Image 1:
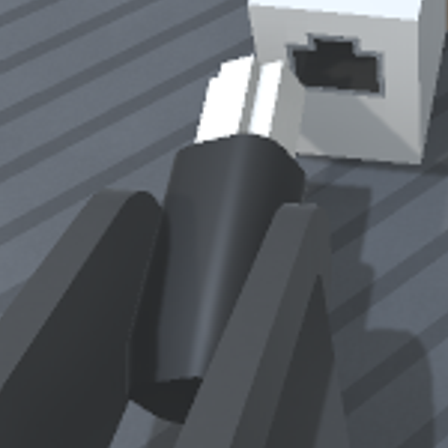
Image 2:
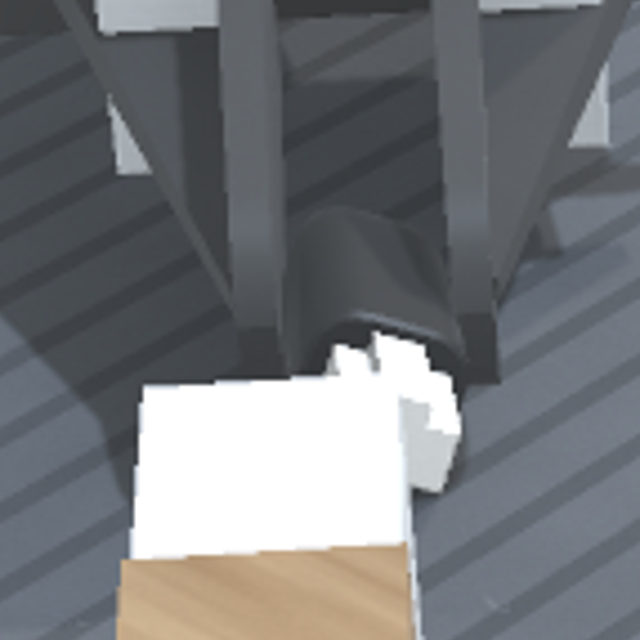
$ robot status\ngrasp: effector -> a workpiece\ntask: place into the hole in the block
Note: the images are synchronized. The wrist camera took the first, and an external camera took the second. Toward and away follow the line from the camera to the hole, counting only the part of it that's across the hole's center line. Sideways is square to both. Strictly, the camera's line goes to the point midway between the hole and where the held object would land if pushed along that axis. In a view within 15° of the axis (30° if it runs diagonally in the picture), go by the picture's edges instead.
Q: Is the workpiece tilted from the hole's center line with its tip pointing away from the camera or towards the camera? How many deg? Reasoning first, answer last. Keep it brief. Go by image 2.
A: Tip at (392, 447)
30 mm back along its center line: (371, 333)
If it were straight, that would be at (391, 306)
The difference has a component of 27.2 px away from the camera
At about 9.07 px/mm, that's 27.2 / 9.07 = 3.0 mm
Its rear end leans asin(3.0 / 30) = 6° that way, so its tip points towards the camera
=> 6 deg towards
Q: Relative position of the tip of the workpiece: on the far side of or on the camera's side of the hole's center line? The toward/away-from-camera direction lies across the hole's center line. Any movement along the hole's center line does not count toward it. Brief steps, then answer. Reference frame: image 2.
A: Image 2: tip at (392, 447), hole at (284, 484)
Image 1: tip at (259, 83), hole at (336, 70)
Let g be the gap along the axis, d the offset away from image 2's camera, and s the offset to the right in image 2
s ≈ 10.1 mm
In image 2 it looks 3.8 mm out along the axis: 0.47 g - 0.88 d + 0.02 s = 3.8
In image 1 it looks 4.8 mm out along the axis: 0.7 g + 0.67 d + 0.26 s = 4.8
Solving: g = 4.6 mm, d = -1.6 mm
=> camera's side
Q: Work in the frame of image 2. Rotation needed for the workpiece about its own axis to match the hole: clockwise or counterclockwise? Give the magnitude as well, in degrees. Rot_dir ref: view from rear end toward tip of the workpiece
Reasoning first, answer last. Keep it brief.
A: Across its tip, its midline runs from (333, 431) to (451, 464)
Matched to the hole, that would run from (331, 453) to (453, 442)
So it's rolled about 22° counterclockwise
=> 22 deg clockwise
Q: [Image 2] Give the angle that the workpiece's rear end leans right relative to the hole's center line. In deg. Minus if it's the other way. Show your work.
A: Tip at (392, 447)
30 mm back along its center line: (371, 333)
If it were straight, that would be at (391, 306)
The difference has a component of 20.1 px left
At about 10.16 px/mm, that's 20.1 / 10.16 = 2.0 mm
Its rear end leans asin(2.0 / 30) = 4° that way, so its tip points right
=> -4
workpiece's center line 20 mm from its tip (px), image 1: (235, 197)
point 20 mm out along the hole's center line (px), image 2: (287, 386)
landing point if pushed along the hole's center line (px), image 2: (392, 471)
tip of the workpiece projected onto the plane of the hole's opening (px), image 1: (266, 60)
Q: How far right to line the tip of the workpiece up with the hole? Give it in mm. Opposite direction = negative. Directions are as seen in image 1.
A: 9.8
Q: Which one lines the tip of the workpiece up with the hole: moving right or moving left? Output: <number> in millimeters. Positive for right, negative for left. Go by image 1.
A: 9.8
